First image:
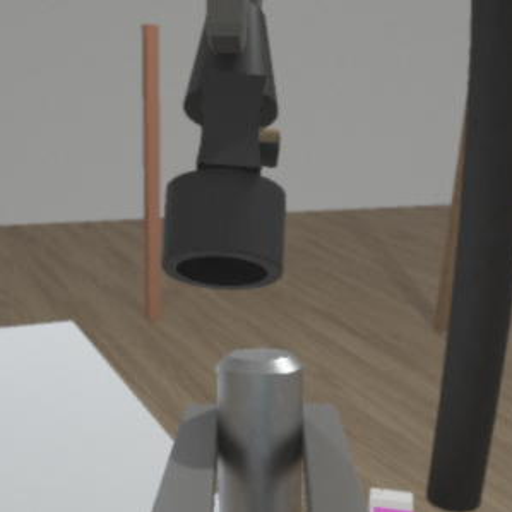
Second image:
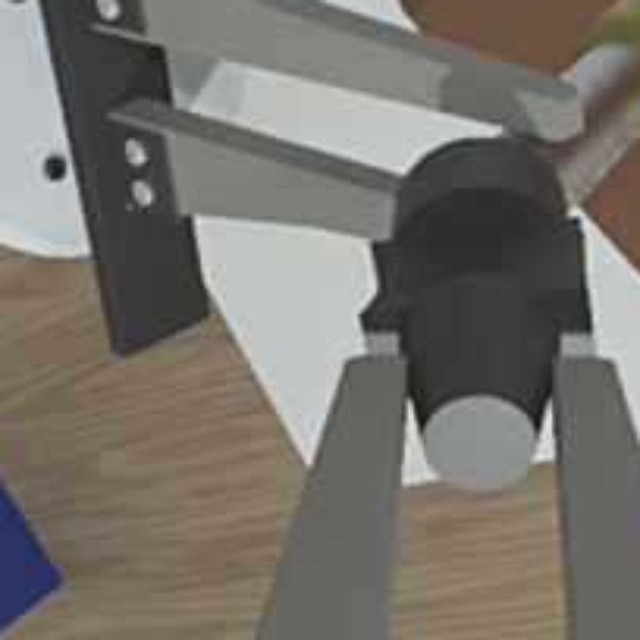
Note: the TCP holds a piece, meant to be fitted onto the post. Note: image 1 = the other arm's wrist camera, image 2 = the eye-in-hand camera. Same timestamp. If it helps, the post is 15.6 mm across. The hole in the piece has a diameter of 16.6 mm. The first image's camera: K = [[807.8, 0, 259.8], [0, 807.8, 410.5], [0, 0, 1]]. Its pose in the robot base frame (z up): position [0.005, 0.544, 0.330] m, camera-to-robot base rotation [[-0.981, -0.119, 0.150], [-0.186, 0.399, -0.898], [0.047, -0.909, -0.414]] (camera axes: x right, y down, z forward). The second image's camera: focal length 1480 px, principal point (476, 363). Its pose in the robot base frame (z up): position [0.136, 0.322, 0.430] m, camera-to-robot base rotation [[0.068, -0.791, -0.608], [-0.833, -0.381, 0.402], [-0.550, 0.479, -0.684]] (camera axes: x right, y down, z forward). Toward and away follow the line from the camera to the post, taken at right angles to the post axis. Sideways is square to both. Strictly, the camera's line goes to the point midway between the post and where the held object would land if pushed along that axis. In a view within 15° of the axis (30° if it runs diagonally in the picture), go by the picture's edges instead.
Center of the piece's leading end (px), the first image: (221, 271)
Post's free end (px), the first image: (260, 354)
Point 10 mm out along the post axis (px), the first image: (260, 298)
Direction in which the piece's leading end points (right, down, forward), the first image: [-0.05, 0.99, -0.15]
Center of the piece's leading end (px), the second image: (480, 215)
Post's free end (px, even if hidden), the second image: (489, 217)
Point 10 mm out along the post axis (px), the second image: (460, 247)
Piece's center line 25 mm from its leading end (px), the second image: (480, 315)
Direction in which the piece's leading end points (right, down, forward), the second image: [0.01, -0.53, 0.85]
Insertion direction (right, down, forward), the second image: [0.40, -0.47, 0.79]
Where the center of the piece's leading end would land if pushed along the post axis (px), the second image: (522, 174)
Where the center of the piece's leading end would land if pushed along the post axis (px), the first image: (222, 349)
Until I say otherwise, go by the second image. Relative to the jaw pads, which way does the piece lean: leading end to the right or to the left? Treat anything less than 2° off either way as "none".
none
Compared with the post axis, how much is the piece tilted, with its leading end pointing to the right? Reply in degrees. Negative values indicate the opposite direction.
-18
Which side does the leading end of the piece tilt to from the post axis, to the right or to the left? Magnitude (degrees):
18° left
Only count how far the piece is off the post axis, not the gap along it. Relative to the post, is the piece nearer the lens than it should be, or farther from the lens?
Nearer
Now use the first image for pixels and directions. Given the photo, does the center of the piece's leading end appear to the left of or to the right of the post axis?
Left
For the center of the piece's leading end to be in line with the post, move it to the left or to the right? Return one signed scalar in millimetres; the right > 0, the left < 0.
+6.8
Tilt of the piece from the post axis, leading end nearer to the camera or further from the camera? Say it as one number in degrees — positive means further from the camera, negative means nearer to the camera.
-23
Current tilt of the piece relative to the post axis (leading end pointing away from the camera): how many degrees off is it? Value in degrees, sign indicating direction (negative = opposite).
-23
